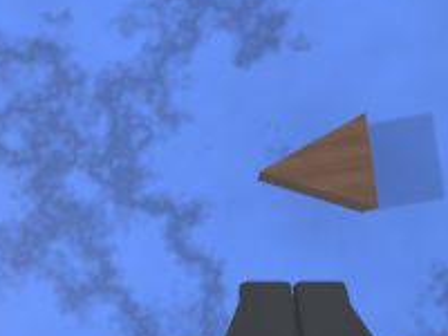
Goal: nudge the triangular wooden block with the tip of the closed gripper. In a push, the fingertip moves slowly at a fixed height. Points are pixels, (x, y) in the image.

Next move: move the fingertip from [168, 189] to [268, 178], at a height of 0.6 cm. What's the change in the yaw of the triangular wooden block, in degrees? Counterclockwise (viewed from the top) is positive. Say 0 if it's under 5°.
0
